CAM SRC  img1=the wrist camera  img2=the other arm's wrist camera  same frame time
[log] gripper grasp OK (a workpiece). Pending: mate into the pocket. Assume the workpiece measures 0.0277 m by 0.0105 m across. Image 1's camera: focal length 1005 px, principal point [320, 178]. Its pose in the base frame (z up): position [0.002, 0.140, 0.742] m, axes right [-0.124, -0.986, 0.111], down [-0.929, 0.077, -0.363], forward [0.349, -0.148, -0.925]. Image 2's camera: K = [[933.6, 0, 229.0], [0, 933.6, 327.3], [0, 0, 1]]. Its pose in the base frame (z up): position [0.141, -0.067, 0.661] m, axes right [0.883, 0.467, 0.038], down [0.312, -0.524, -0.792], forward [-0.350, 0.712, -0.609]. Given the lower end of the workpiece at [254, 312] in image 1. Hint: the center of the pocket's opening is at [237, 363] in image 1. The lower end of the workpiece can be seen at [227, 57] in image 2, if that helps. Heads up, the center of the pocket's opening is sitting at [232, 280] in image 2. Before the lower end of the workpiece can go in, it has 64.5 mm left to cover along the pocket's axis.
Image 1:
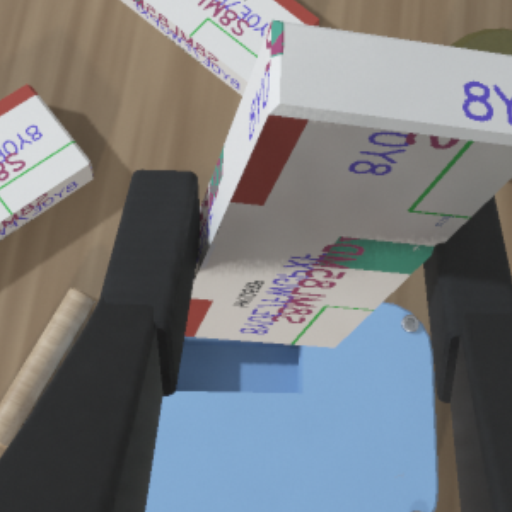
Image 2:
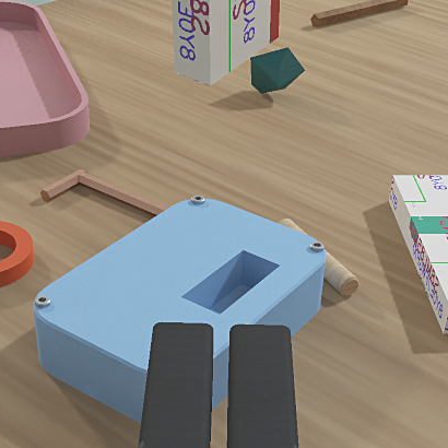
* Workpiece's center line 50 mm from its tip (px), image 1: [330, 199]
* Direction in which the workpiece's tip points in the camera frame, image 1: [-0.25, 0.40, 0.88]
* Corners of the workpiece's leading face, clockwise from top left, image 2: [180, 74], [244, 30], [273, 40], [210, 86]
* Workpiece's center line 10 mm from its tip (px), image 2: [227, 18]
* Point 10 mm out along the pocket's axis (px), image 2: [233, 250]
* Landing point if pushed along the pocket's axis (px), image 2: [219, 277]
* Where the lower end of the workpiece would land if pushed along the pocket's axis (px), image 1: [240, 379]

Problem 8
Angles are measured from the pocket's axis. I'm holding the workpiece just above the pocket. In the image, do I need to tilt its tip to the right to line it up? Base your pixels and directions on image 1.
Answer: Yes

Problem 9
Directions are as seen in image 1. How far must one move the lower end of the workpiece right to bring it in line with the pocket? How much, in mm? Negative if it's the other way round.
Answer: -0.9

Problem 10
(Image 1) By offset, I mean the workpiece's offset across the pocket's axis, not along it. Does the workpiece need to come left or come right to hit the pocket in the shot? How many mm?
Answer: Left, 0.9 mm

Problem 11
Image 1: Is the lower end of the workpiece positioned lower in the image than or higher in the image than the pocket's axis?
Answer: Lower

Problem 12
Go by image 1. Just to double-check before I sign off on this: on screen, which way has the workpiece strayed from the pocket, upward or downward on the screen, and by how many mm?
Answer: Downward, 3.7 mm

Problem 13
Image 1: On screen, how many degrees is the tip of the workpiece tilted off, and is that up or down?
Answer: 2.9°, down

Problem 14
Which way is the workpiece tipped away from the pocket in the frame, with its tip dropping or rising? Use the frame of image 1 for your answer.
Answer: dropping

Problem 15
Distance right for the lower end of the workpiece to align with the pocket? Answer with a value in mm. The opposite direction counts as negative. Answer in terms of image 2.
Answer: +3.6

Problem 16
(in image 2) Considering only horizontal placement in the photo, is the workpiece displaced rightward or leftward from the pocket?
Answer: It's displaced leftward.

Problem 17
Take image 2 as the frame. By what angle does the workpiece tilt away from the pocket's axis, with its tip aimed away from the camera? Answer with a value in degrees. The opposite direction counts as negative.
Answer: +8.3

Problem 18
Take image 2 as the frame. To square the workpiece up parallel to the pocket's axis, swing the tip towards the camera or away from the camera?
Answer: Towards
